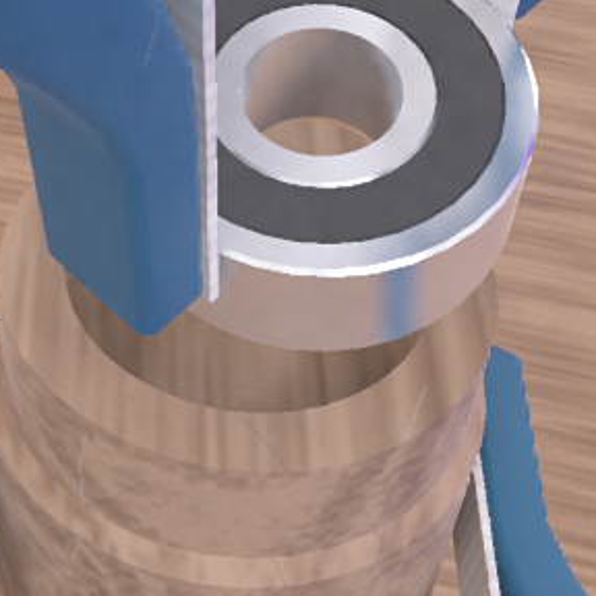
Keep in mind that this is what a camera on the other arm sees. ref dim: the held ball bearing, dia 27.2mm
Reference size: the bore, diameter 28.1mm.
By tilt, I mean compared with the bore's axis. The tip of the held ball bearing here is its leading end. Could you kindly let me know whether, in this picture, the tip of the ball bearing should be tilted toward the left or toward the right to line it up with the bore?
The tip should be tilted toward the left.
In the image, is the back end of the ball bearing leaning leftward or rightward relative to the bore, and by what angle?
Leftward, 3°
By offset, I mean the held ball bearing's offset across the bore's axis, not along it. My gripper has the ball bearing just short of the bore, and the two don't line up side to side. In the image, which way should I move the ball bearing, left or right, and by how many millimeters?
Left, 4 mm
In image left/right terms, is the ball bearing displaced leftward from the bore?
No
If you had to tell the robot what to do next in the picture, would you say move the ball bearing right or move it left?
I'd say move it left.
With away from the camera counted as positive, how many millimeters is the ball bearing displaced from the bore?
-3 mm
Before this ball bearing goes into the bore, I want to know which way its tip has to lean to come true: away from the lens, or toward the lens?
Toward the lens
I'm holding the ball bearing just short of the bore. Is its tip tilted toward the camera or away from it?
Away from the camera.
